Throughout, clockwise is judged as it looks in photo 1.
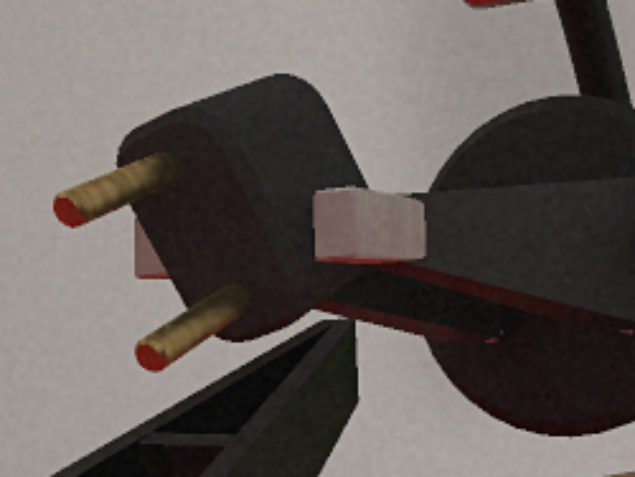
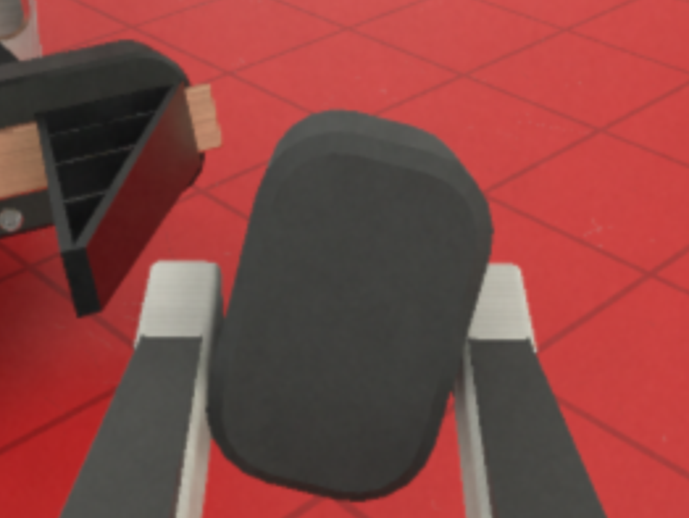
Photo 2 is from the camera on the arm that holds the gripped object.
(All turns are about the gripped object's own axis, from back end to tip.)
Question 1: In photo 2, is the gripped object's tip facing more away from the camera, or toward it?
away

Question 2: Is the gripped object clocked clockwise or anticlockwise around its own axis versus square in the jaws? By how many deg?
anticlockwise, 14°

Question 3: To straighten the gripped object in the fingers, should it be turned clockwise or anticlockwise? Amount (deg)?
clockwise, 14°
